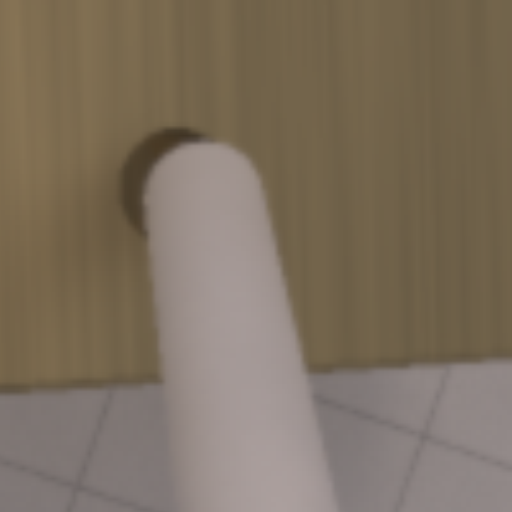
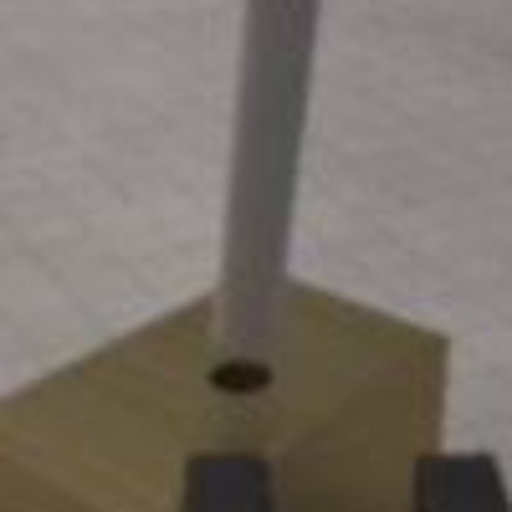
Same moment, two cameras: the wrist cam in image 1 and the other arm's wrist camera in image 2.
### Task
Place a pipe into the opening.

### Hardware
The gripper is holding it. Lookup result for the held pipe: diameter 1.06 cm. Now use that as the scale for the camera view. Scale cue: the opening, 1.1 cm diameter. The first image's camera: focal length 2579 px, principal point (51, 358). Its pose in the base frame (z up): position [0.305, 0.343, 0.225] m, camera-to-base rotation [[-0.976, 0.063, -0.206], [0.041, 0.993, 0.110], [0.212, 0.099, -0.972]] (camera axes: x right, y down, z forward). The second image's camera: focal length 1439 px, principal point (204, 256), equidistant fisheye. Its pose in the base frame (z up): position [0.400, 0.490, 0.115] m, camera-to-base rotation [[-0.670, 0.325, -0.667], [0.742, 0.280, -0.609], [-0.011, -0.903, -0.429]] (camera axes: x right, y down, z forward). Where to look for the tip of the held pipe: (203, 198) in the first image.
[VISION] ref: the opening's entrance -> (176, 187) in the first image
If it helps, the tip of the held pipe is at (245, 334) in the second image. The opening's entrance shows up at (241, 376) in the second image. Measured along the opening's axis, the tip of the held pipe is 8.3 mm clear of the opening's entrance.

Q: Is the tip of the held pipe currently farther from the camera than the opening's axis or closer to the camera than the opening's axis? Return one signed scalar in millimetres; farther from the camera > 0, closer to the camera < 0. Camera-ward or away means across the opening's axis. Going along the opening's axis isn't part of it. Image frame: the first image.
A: 0.4
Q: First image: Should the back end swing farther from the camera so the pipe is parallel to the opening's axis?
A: yes
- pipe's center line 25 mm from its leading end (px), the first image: (220, 298)
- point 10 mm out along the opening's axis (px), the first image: (205, 191)
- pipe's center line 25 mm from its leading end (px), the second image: (257, 225)
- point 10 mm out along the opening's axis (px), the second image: (241, 324)
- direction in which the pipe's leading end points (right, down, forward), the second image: [-0.05, 0.70, 0.71]
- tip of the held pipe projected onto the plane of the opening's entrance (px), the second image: (245, 377)
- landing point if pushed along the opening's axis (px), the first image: (179, 195)
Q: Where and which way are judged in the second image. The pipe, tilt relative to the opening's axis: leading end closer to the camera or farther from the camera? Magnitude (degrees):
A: 20° farther
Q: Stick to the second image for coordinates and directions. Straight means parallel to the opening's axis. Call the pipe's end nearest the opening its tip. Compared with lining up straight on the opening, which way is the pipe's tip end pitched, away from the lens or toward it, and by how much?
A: Away from the lens, 20°
